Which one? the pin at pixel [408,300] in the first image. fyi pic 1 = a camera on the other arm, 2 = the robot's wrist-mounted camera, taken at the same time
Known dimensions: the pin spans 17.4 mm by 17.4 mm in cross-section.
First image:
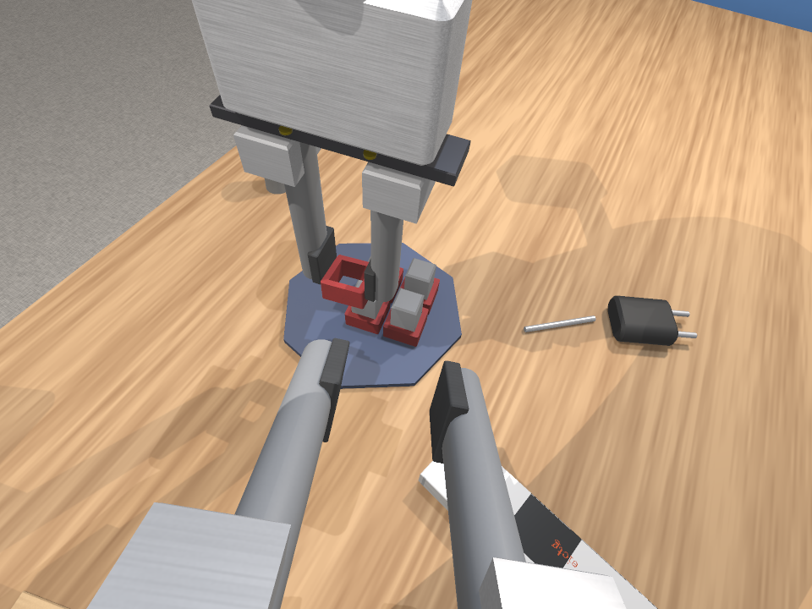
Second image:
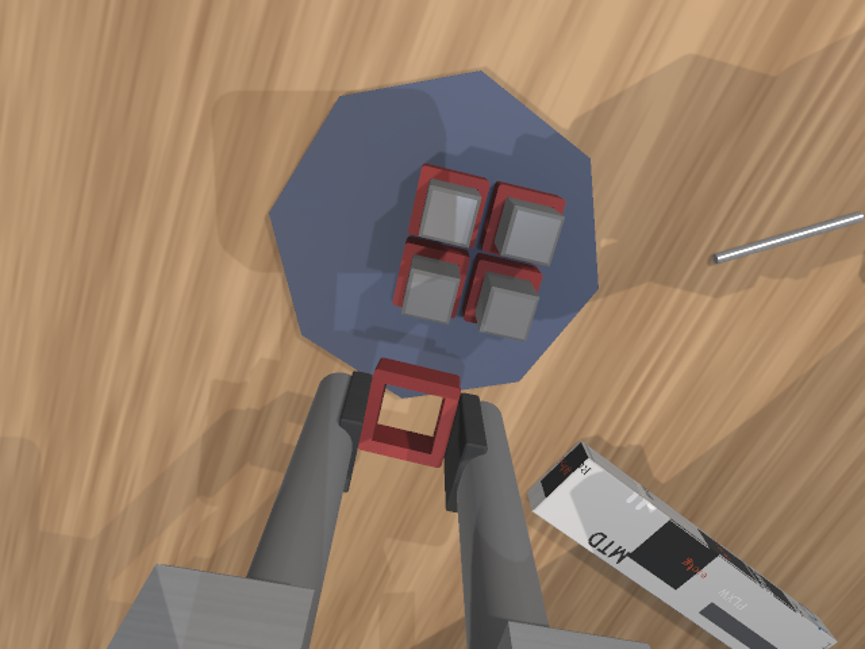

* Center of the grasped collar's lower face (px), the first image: (351, 289)
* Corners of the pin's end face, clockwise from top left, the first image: (401, 288), (422, 295), (415, 312), (393, 305)
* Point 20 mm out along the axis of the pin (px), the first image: (409, 281)
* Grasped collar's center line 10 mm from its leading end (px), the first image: (350, 276)
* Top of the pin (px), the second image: (509, 315)
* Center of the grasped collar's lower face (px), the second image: (411, 403)
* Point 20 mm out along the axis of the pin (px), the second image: (517, 336)
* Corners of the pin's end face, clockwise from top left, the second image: (494, 291), (536, 300), (523, 339), (483, 330)
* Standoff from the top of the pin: 3.1 cm
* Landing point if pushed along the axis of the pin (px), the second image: (415, 363)
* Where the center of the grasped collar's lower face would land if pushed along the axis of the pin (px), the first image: (353, 317)
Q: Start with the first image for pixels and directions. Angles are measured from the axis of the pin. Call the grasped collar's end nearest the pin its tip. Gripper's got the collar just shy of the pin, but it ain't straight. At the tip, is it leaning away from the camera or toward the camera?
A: Toward
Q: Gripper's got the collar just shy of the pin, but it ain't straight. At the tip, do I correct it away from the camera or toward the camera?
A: Away
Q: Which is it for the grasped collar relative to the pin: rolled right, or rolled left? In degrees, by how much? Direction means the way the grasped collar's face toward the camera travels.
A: 0°
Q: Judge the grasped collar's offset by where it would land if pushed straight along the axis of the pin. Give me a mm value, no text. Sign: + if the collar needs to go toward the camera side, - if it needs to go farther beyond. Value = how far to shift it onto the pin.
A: -15
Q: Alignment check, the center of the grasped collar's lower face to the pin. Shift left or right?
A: Right
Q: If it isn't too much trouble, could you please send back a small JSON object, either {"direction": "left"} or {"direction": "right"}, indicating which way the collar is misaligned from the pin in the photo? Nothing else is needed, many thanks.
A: {"direction": "left"}
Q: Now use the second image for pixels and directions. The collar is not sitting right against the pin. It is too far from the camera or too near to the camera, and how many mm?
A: Too far from the camera, by 14 mm.
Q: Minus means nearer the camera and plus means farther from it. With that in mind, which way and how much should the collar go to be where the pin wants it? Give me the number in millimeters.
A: -14 mm
